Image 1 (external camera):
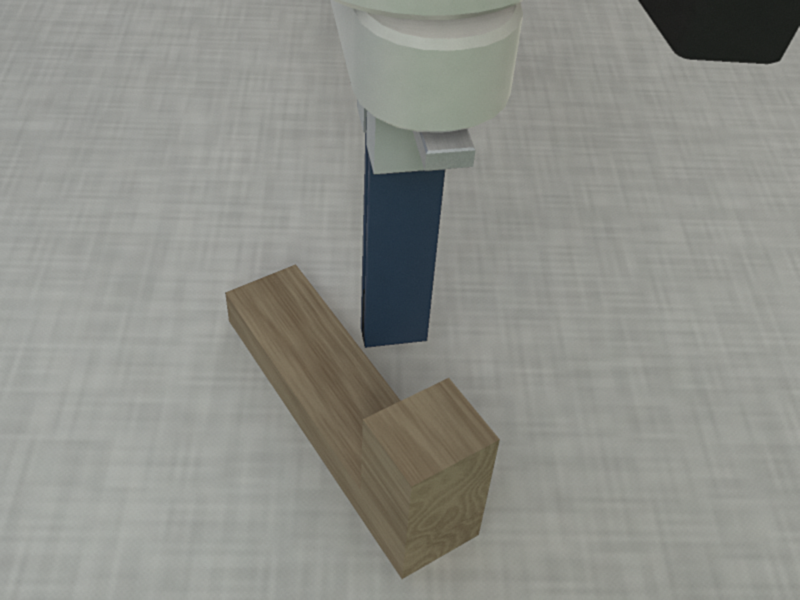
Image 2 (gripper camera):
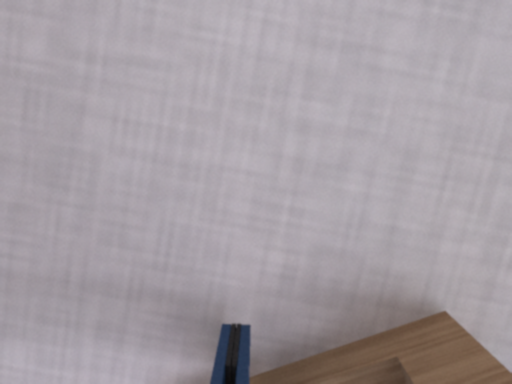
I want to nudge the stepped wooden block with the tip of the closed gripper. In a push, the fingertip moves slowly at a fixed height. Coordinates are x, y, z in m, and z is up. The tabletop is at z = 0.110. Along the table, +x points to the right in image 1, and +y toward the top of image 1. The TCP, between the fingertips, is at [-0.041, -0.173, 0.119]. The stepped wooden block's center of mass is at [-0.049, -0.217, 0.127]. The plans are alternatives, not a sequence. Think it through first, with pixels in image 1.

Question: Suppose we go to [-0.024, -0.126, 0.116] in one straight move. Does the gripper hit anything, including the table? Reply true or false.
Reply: Path of the gripper's tip: [393, 335] to [435, 251]
Height above the table: 0.009 m to 0.006 m
Nothing is in the way.
Answer: false

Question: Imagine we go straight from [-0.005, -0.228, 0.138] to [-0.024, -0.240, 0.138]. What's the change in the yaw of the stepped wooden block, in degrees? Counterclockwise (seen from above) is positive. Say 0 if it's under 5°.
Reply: Center of mass: [367, 423]
Path: [509, 433] to [450, 465]
Looking along the push, its line passes 0.032 m left of the center of mass.
Pushing on the left turns it clockwise.
Answer: -14
